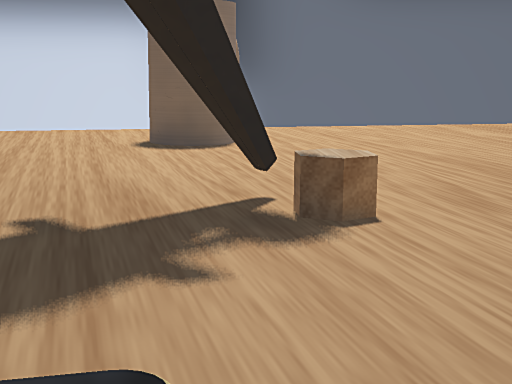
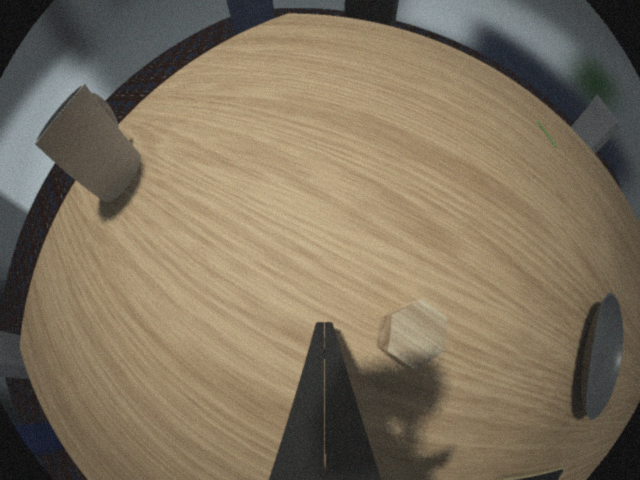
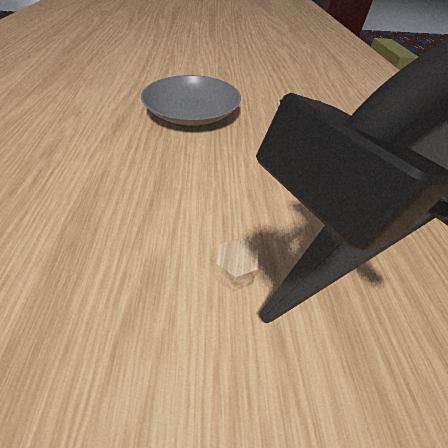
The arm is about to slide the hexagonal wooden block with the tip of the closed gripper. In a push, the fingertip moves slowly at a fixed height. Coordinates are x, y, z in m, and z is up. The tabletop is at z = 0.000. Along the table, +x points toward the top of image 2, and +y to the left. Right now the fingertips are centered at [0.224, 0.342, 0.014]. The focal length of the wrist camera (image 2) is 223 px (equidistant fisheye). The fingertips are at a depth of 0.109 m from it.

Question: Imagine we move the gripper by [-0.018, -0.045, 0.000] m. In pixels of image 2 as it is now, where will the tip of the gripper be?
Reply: [407, 354]

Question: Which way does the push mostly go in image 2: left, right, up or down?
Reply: right

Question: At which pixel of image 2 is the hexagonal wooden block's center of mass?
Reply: [410, 333]

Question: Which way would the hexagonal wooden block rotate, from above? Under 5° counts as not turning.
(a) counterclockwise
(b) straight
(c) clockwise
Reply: a
